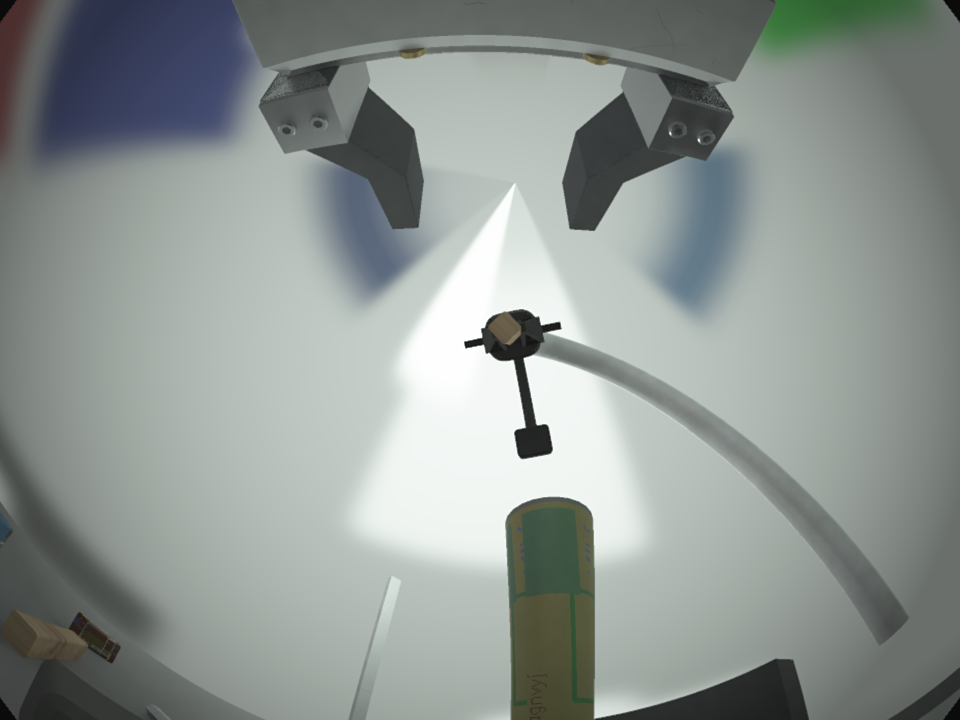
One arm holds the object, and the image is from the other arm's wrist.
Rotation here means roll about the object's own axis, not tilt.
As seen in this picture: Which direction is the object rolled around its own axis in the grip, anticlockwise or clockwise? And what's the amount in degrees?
Anticlockwise, 31.8 degrees
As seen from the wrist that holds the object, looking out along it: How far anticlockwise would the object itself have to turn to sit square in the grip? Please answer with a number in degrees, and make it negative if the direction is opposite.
31.8
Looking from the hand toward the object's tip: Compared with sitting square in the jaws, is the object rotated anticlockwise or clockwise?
Clockwise
